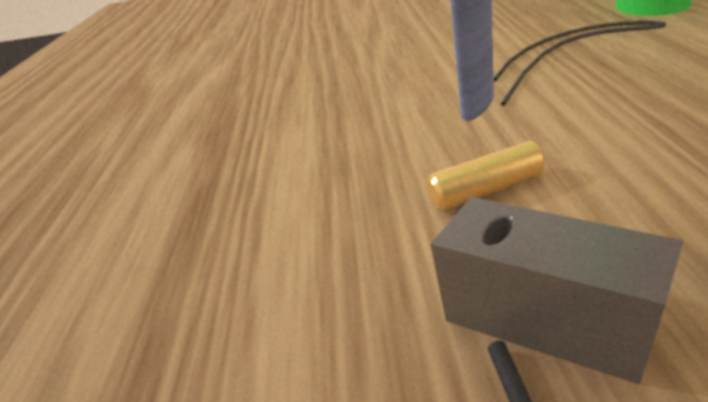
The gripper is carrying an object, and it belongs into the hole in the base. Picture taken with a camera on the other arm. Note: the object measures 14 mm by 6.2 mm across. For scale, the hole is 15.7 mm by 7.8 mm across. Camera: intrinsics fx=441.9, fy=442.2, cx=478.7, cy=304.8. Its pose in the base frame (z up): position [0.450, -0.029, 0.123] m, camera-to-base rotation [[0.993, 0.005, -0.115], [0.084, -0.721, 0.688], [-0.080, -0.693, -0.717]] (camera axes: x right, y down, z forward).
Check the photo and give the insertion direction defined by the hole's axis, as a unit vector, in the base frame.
[0.00, 0.00, -1.00]
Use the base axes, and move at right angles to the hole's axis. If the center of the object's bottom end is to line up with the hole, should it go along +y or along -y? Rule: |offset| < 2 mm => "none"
+y
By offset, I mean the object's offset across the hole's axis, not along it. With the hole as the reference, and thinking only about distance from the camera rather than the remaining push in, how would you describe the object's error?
Closer to the camera than the target
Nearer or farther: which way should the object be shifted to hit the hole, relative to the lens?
Farther
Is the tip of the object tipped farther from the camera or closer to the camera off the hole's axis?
Farther
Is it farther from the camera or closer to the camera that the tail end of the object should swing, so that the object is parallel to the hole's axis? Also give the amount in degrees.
11° farther
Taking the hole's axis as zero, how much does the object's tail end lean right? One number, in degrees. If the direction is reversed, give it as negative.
+2
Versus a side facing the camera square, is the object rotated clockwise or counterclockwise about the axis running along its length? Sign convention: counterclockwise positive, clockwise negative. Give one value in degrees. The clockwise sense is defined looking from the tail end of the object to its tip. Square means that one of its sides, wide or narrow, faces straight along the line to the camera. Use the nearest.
-28
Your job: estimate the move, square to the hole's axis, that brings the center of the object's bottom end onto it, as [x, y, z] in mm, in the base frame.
[2.6, 5.4, 0.0]
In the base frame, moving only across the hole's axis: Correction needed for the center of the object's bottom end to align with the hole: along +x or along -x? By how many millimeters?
2.6 mm +x
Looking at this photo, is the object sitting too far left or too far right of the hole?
It's sitting too far left.
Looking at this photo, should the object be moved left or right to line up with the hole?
It should be moved right.
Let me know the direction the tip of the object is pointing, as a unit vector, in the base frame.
[-0.05, 0.19, -0.98]
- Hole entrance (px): (497, 229)
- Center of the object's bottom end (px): (477, 107)
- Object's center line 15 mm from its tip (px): (474, 44)
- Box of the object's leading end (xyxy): [464, 93, 491, 121]
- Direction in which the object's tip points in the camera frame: [0.05, 0.54, 0.84]
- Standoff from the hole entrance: 41.5 mm
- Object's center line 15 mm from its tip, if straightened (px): (472, 39)
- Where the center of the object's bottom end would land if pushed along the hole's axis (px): (488, 239)
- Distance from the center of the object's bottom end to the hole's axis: 6.0 mm
